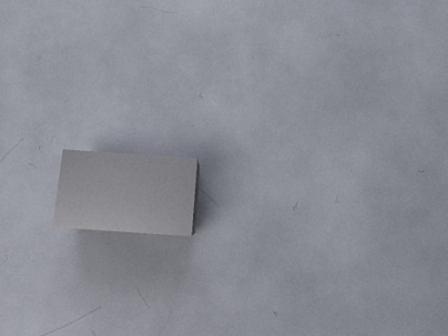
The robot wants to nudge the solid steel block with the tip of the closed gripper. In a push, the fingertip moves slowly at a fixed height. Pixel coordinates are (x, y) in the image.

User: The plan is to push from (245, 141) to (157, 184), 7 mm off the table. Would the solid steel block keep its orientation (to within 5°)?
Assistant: Yes
